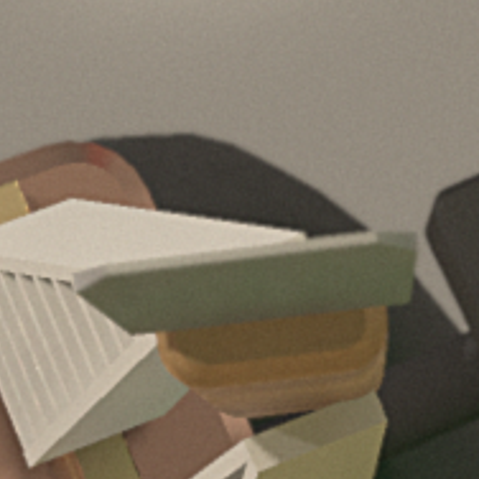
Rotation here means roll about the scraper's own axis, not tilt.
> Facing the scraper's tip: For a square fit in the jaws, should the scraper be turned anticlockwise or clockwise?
Anticlockwise
